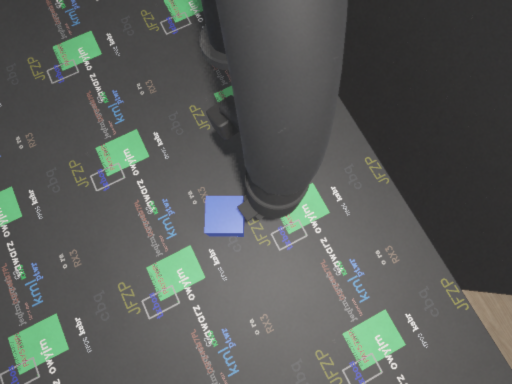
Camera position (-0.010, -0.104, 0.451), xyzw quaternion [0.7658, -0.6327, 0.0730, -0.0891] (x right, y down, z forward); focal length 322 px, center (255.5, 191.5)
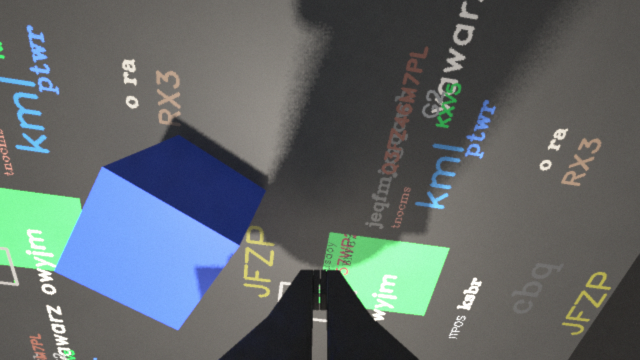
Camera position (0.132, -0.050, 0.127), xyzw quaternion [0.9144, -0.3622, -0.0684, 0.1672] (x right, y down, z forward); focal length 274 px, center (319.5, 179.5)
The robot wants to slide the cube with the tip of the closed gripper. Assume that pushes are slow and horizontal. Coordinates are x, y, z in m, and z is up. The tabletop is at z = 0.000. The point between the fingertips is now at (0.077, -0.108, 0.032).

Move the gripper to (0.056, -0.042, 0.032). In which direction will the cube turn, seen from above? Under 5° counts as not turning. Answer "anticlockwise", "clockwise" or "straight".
anticlockwise
